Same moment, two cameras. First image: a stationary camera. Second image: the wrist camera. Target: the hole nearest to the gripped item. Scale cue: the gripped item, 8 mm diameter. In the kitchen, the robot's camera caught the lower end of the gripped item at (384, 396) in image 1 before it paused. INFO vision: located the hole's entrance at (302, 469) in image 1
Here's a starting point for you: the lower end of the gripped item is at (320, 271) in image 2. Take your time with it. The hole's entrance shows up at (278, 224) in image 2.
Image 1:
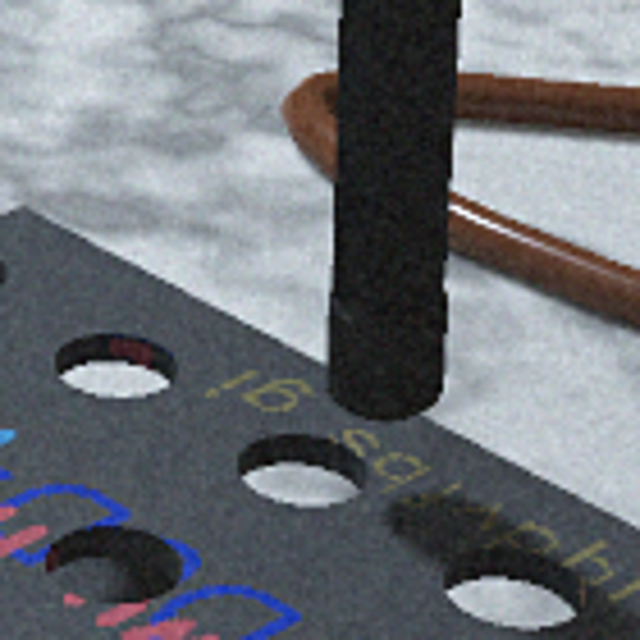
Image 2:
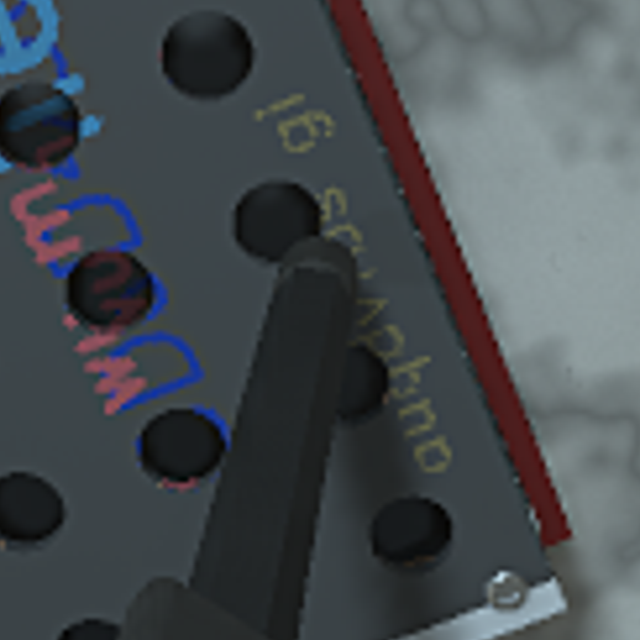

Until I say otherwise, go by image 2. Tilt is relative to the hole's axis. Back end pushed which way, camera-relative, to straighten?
Toward the camera.
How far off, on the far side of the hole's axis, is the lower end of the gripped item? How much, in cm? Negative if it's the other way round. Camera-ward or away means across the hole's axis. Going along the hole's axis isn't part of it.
0.32
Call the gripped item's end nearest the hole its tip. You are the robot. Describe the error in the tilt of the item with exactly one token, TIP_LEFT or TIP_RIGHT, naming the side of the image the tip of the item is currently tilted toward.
TIP_RIGHT
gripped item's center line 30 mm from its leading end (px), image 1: (400, 15)
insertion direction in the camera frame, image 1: [0.00, 0.84, 0.54]
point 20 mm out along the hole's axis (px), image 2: (280, 280)
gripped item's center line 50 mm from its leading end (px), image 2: (270, 487)
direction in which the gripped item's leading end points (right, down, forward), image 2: [0.00, -0.33, 0.94]
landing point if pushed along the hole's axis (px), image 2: (318, 251)
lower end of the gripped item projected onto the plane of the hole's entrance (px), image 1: (373, 481)
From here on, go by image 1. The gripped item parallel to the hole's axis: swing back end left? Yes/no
no
